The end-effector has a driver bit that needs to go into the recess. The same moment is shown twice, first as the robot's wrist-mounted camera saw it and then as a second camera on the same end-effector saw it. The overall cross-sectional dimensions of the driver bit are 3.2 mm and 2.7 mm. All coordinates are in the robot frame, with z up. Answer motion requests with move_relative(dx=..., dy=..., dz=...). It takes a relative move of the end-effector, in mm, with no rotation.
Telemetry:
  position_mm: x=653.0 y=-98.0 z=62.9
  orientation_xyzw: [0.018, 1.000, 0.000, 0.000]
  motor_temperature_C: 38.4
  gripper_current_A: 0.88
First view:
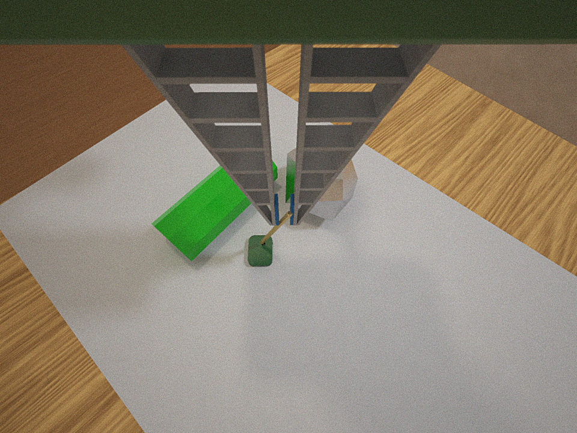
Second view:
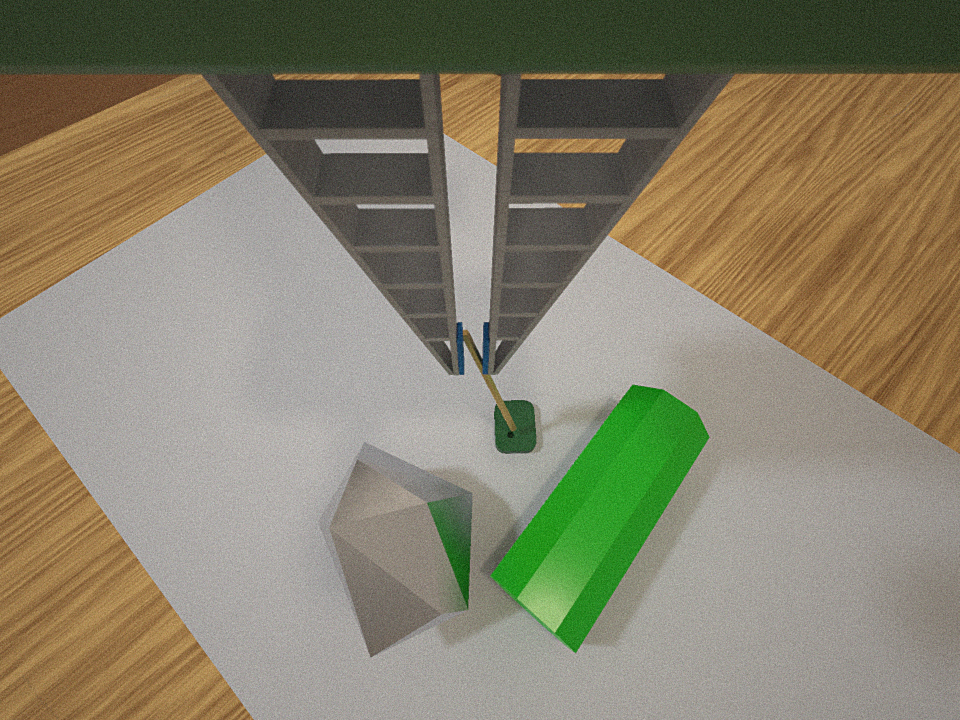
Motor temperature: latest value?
38.4 C
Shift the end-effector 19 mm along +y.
move_relative(dx=0.0, dy=19.0, dz=0.0)
